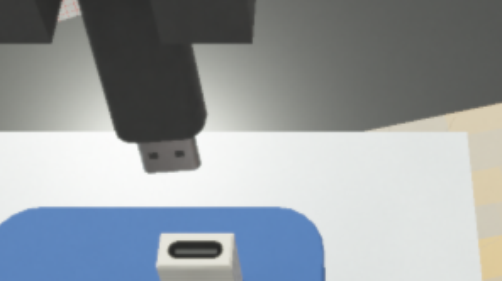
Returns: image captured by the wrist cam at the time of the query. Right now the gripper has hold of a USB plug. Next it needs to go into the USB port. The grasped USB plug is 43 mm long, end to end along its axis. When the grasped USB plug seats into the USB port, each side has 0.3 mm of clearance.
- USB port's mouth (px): (195, 249)
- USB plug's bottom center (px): (173, 168)
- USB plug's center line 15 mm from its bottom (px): (150, 78)
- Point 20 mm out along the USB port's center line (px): (178, 187)
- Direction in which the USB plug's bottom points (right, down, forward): [0.11, 0.86, 0.51]
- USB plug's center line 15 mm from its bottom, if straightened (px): (156, 106)
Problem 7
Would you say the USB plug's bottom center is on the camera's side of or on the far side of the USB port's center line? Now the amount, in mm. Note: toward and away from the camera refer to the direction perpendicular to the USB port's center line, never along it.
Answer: 0.1 mm to the far side
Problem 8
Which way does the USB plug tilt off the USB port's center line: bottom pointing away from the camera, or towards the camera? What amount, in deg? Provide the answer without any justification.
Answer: 21 degrees towards
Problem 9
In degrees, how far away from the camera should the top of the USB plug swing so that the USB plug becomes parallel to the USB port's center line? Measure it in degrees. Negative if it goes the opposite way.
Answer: -21
